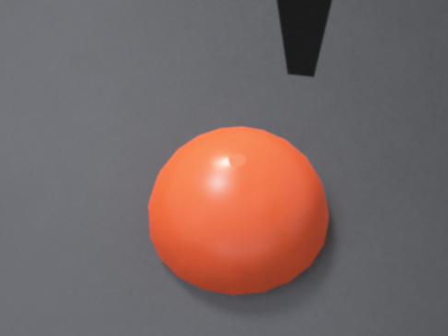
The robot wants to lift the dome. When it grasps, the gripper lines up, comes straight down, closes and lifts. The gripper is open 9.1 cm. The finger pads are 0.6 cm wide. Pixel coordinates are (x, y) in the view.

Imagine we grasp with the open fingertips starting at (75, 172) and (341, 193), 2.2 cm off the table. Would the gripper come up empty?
Yes
